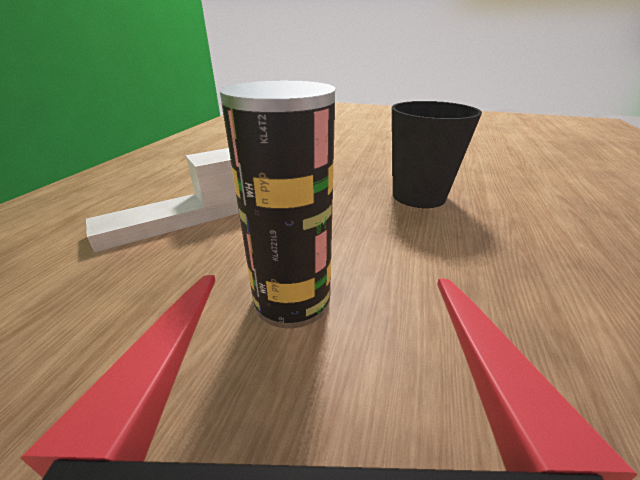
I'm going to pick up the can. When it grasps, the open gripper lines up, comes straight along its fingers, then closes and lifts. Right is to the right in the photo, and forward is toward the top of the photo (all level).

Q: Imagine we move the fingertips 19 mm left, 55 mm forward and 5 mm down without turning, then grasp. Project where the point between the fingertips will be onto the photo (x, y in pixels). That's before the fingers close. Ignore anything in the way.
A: (291, 224)

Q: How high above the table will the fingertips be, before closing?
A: 62 mm

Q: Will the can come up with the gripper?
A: Yes
